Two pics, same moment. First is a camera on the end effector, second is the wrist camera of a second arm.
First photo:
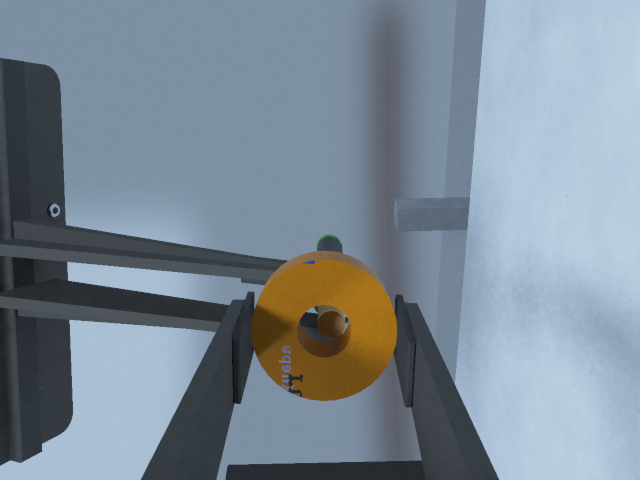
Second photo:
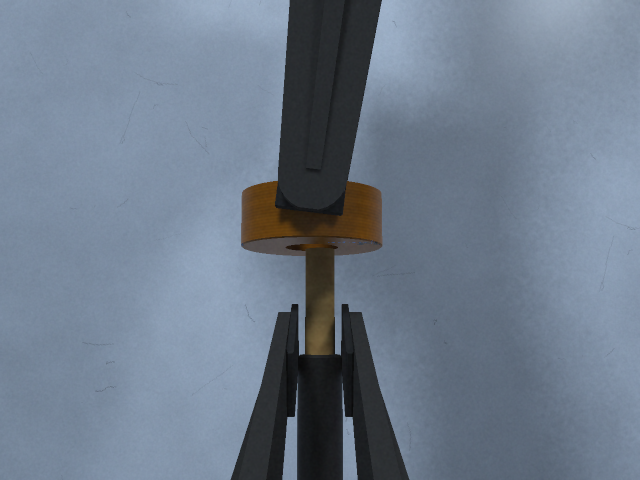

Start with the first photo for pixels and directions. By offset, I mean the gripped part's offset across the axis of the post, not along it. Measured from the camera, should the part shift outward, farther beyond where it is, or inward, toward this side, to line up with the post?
Outward
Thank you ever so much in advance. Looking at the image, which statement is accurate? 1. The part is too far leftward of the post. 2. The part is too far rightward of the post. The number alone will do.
1
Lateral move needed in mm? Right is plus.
1.7 mm
